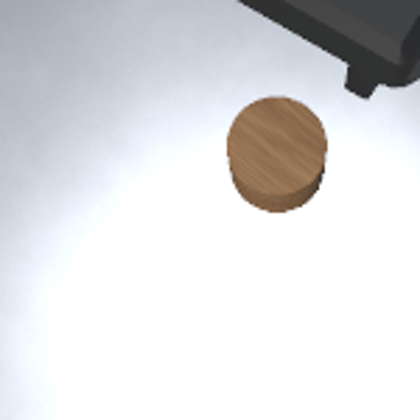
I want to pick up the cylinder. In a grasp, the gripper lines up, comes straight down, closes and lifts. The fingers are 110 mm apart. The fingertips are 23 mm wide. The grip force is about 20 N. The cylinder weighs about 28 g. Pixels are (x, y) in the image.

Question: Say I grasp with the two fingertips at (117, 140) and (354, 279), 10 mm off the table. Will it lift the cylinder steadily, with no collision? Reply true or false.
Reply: false
